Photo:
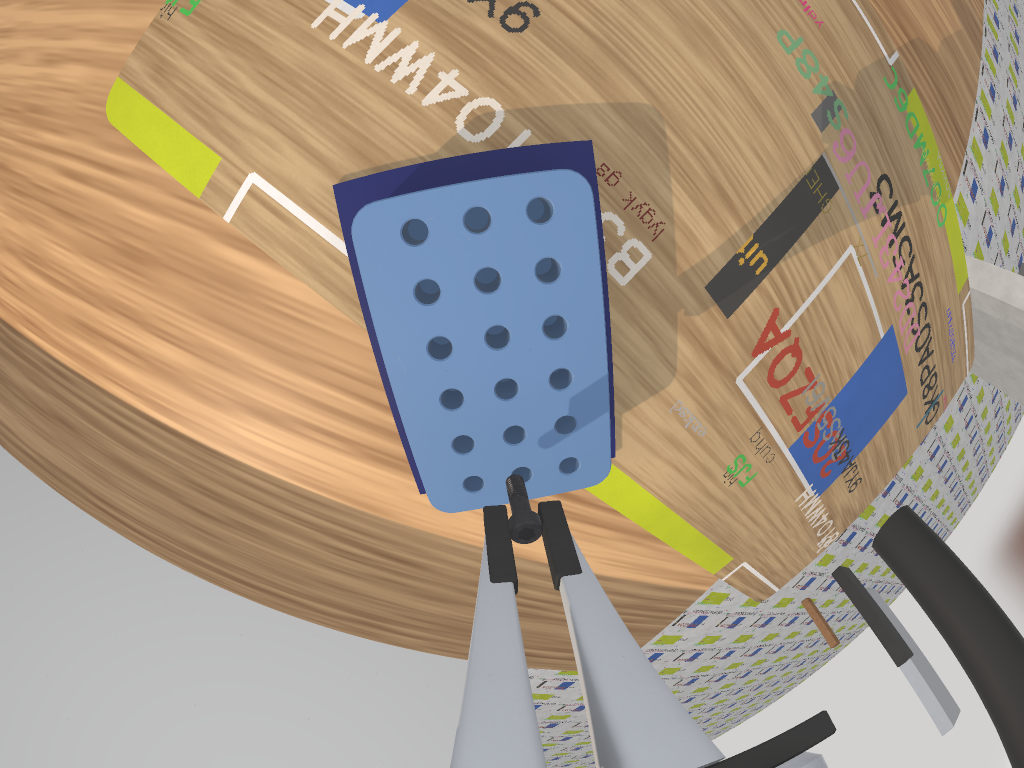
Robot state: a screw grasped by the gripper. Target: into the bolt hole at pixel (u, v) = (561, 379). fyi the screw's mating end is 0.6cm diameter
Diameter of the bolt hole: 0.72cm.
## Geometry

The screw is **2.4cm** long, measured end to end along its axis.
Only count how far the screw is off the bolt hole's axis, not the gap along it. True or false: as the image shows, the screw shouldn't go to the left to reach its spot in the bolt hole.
True
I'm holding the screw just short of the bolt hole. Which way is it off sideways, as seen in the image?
Left.
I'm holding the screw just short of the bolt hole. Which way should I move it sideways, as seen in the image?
Right.
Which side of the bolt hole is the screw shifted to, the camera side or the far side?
The far side, 24.9 mm.
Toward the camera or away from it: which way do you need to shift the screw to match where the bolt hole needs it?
Toward
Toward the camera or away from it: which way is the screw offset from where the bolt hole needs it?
Away
